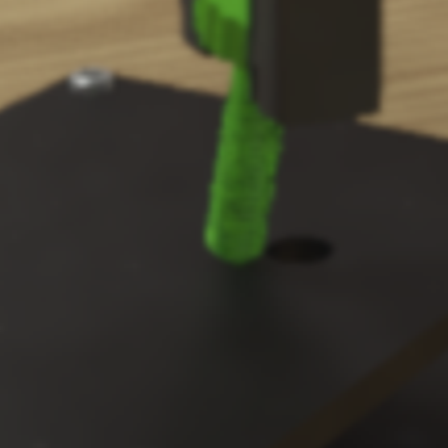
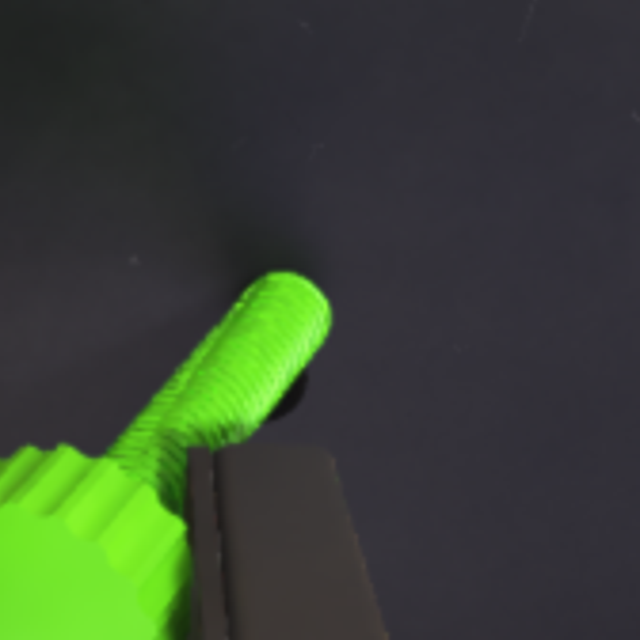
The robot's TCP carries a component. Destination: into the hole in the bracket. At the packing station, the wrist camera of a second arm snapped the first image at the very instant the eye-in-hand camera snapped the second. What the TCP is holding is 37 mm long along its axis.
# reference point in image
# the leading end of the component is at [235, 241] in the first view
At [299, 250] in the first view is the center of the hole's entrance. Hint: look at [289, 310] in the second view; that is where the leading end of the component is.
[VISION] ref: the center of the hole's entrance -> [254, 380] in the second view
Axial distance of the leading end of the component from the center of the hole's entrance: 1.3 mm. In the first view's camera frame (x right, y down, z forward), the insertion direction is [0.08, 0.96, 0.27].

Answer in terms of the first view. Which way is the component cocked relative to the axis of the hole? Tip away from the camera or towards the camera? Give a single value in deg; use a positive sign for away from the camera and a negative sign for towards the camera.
25

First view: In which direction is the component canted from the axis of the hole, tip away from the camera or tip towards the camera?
Away

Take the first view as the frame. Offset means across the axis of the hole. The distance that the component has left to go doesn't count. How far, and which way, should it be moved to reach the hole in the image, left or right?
6.7 mm right

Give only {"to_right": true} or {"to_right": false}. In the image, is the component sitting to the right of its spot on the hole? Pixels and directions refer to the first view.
{"to_right": false}

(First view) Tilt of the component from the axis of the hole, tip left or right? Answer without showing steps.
Left

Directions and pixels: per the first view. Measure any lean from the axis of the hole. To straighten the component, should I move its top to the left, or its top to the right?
Top to the left

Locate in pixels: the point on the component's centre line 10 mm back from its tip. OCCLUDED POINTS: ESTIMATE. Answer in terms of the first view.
[245, 175]

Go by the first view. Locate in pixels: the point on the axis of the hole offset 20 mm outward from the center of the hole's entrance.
[292, 69]

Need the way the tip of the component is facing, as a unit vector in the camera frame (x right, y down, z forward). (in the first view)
[-0.01, 0.75, 0.66]

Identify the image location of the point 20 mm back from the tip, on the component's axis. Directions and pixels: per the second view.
[166, 460]

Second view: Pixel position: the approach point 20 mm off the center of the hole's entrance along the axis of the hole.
[280, 560]

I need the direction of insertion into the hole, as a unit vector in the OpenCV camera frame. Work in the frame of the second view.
[0.04, -0.47, 0.88]

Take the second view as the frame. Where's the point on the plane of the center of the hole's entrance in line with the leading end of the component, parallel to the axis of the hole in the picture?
[287, 300]

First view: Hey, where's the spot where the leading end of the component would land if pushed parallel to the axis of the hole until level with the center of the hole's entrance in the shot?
[235, 253]

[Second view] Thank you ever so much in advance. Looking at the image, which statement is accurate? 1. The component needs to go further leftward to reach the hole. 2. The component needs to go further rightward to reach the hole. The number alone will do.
1

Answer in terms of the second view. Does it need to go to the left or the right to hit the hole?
left
